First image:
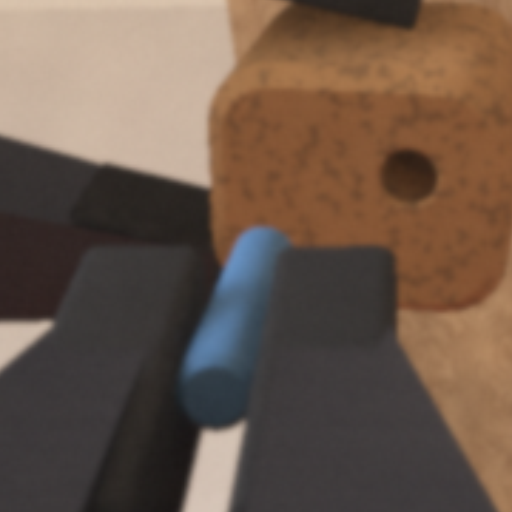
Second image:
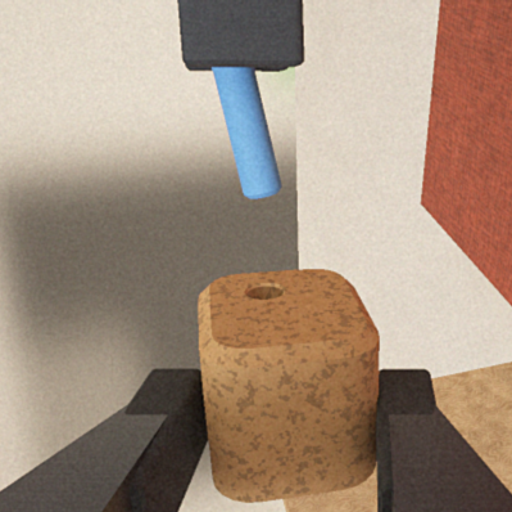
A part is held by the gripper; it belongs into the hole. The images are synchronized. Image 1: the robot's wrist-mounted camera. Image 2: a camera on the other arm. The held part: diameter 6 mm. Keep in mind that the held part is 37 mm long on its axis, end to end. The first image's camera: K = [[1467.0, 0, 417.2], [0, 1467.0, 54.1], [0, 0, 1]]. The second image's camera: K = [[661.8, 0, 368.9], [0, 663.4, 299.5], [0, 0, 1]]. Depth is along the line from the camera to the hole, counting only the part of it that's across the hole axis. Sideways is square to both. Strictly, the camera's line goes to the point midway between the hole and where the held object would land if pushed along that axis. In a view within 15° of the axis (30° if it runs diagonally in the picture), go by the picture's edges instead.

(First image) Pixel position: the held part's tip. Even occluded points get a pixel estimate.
[264, 254]

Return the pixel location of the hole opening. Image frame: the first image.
[408, 178]

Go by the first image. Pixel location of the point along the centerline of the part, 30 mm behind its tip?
[226, 361]

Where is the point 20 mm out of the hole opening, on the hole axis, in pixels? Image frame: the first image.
[378, 258]

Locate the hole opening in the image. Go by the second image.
[265, 290]

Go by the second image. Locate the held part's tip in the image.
[264, 194]

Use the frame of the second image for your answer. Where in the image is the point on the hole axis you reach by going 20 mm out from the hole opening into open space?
[259, 183]

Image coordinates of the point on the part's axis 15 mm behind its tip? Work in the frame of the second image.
[239, 95]

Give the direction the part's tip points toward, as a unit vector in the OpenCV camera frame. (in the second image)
[0.19, 0.93, 0.33]

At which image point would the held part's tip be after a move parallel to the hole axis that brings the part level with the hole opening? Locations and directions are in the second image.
[270, 317]

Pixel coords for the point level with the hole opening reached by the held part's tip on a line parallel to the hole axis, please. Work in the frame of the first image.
[309, 171]

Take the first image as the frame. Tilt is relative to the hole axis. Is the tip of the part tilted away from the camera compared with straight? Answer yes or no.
yes

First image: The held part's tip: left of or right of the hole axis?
left

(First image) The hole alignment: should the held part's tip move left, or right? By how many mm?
right, 10.3 mm

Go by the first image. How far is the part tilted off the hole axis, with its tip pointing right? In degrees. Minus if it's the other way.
-3

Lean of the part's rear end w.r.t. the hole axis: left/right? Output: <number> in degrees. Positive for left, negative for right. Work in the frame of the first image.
-3
